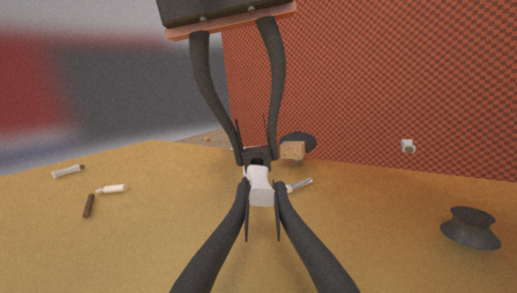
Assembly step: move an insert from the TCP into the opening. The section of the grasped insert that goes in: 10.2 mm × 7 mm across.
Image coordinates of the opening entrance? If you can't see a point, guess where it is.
(256, 162)
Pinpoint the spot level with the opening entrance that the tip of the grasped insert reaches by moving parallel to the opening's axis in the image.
(256, 164)
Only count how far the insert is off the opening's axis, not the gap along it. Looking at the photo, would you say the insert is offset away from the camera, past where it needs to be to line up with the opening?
Yes
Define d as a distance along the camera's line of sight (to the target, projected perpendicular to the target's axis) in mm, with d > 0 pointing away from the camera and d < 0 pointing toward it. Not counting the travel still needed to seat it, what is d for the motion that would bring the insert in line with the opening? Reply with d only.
-1
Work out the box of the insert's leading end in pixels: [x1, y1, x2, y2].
[250, 164, 262, 172]
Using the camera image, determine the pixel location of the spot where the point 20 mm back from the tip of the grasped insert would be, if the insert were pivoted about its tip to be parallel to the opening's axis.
(255, 176)
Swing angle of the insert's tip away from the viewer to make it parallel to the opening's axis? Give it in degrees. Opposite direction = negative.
6.4
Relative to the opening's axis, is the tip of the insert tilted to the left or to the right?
Left
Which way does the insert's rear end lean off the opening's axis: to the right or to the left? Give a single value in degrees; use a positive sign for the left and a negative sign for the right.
-8.2
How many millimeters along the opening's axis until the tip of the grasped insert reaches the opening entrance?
Unclear at this size: probably 0 to 19 mm. A closer look would help.
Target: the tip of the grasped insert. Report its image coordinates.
(256, 168)
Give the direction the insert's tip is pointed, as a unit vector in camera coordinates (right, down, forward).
[-0.09, -0.30, 0.95]
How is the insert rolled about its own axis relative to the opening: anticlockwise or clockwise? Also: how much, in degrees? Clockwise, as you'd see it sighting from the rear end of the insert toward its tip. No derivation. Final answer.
16.2 degrees clockwise
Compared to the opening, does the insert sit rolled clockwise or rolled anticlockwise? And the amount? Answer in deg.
16.2 degrees clockwise
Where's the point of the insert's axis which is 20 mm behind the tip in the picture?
(258, 180)
